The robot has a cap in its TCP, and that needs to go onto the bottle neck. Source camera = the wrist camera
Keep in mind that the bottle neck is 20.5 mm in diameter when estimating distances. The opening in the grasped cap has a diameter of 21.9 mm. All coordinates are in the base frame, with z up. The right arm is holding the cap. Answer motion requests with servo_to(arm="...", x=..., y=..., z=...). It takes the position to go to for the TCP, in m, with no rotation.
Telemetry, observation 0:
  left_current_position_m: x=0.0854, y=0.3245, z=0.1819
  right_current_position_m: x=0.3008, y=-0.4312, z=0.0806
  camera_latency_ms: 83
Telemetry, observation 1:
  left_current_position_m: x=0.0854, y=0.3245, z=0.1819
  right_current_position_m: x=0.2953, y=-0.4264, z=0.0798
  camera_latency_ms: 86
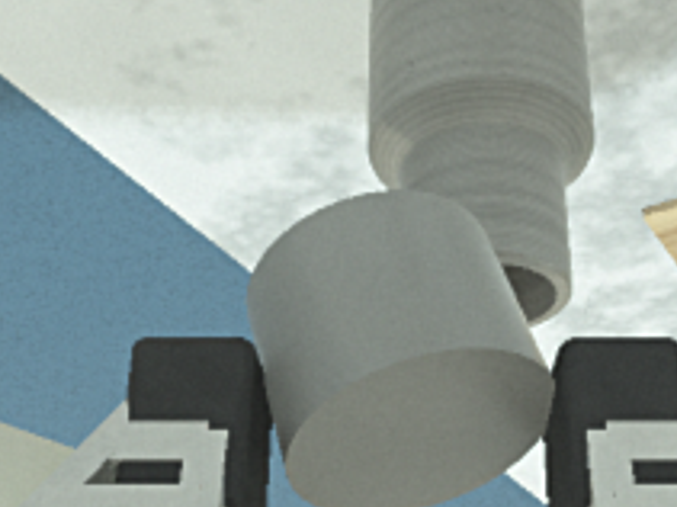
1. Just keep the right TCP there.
servo_to(arm="right", x=0.2953, y=-0.4264, z=0.0798)
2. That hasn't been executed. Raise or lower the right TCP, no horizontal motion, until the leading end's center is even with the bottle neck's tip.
servo_to(arm="right", x=0.2953, y=-0.4264, z=0.0734)
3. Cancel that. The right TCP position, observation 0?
x=0.3008, y=-0.4312, z=0.0806
